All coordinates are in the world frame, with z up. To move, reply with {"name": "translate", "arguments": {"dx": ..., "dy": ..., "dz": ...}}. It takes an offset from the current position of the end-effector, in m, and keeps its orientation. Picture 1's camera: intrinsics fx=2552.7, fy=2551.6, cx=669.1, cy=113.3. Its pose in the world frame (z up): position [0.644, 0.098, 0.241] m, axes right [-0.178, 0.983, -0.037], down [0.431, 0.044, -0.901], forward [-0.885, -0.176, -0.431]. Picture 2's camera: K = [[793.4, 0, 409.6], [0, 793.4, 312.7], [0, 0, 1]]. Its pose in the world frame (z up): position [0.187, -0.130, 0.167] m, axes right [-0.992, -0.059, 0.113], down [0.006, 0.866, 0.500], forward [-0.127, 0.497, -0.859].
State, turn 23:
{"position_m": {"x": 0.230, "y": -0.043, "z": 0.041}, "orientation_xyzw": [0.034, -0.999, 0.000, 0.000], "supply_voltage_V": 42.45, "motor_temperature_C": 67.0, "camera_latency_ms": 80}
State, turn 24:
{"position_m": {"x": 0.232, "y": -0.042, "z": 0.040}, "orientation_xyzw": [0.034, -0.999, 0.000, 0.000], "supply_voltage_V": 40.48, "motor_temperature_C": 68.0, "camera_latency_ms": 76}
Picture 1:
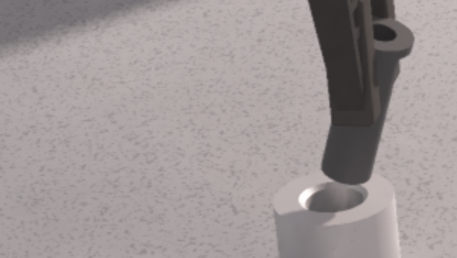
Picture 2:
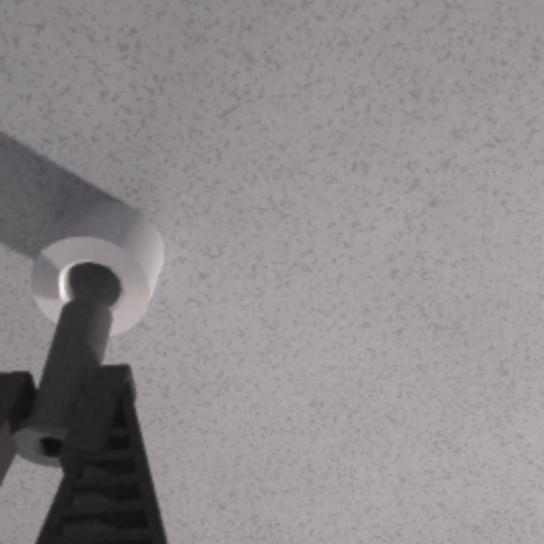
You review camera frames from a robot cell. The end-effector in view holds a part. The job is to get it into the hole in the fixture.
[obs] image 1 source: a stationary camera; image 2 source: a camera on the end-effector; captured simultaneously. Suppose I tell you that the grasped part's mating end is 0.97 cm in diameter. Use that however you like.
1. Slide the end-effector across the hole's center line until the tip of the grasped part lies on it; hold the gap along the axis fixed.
{"name": "translate", "arguments": {"dx": 0.000, "dy": -0.003, "dz": 0.000}}
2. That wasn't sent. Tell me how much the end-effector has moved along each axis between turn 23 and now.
{"x": 0.002, "y": 0.001, "z": -0.001}
